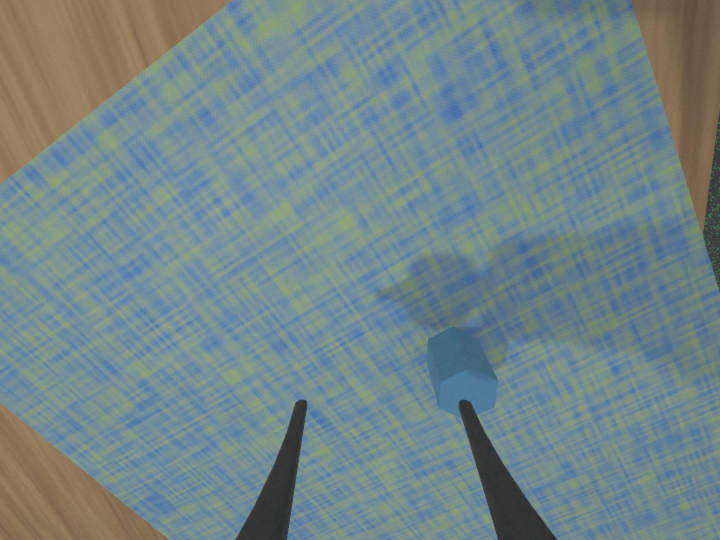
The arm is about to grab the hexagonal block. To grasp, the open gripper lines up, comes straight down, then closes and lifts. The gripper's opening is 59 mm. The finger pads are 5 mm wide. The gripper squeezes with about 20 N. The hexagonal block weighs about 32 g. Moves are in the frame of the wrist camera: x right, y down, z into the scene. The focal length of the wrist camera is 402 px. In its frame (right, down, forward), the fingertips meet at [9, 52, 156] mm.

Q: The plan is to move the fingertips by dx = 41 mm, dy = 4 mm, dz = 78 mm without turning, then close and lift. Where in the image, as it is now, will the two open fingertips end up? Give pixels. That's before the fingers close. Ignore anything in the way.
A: [394, 366] and [495, 366]

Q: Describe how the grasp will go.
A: It's held firmly, and lifts cleanly.

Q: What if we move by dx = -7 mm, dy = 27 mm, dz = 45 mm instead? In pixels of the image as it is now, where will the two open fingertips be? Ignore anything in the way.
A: [304, 429] and [422, 428]
